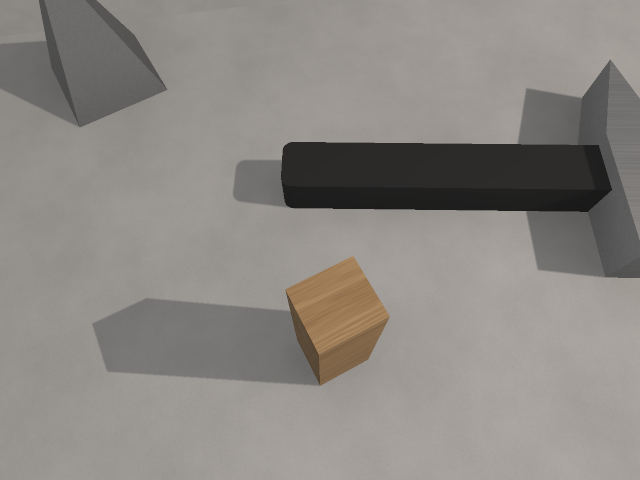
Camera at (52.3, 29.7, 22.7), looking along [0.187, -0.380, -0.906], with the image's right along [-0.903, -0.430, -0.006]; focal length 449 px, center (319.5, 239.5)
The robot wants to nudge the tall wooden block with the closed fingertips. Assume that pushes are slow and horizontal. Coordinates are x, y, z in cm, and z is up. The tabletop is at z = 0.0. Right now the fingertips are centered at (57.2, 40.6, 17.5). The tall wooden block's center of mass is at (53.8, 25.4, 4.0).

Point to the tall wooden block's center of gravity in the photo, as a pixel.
(334, 330)
